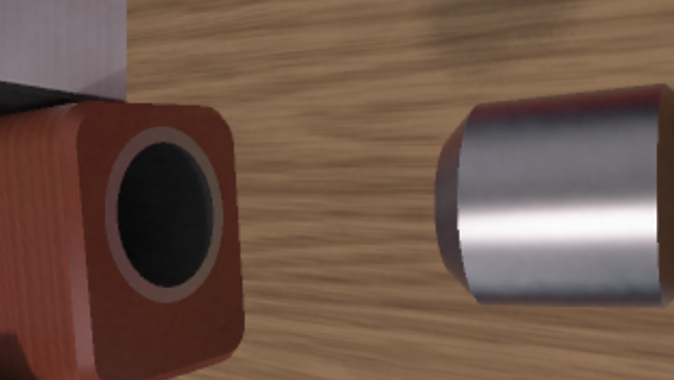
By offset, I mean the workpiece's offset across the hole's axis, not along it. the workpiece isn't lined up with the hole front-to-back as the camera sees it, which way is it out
forward, toward the camera
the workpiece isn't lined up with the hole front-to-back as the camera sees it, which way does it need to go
back, away from the camera
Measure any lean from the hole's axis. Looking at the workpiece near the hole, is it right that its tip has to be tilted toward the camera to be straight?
No
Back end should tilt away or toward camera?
toward
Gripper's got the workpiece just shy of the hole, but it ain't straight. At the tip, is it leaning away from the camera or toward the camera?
Toward
